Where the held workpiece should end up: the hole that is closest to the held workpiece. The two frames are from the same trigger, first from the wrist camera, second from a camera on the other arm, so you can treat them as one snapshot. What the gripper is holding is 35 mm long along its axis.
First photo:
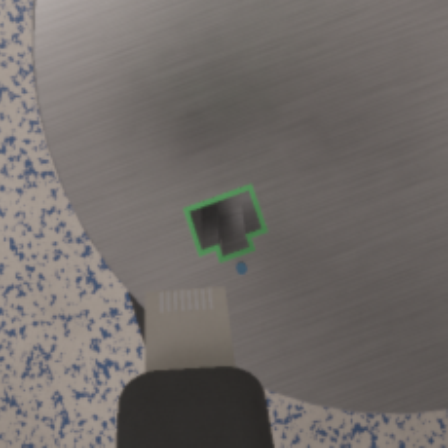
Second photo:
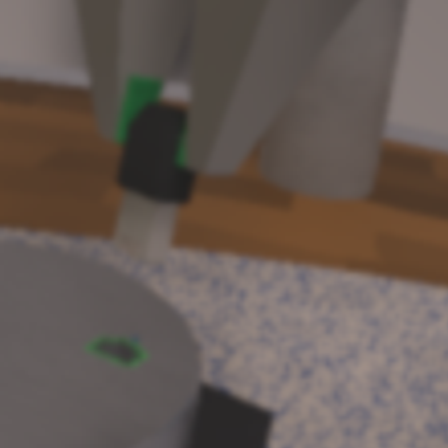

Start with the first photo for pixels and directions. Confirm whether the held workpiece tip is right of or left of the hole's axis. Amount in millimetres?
left, 6.7 mm
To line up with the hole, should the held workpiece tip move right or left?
right
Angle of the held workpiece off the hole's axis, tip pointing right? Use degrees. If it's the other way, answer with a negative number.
-3.6
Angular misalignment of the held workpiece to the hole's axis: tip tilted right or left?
left
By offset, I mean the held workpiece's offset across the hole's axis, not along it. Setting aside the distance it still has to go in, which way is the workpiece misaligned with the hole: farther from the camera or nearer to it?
Nearer
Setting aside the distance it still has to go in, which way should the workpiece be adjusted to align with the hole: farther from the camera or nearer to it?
Farther
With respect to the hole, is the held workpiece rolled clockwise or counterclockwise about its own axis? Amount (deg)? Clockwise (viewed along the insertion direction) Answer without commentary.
clockwise, 16.5 degrees
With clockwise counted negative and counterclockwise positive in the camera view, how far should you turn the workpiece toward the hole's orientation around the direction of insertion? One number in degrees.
+16.5°
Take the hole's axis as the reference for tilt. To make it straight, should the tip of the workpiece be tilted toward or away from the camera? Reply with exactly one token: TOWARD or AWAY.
AWAY
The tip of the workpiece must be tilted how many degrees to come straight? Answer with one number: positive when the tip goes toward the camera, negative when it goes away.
-11.0°
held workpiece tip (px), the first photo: (186, 309)
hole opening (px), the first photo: (225, 219)
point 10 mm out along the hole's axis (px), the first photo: (227, 249)
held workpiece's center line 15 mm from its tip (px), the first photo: (192, 410)
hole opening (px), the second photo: (116, 351)
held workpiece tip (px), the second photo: (138, 256)
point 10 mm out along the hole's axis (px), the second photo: (119, 316)
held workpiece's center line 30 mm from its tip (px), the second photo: (165, 130)
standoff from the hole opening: 29.4 mm
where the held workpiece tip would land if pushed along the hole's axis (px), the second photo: (127, 365)
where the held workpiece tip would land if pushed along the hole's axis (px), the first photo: (189, 210)
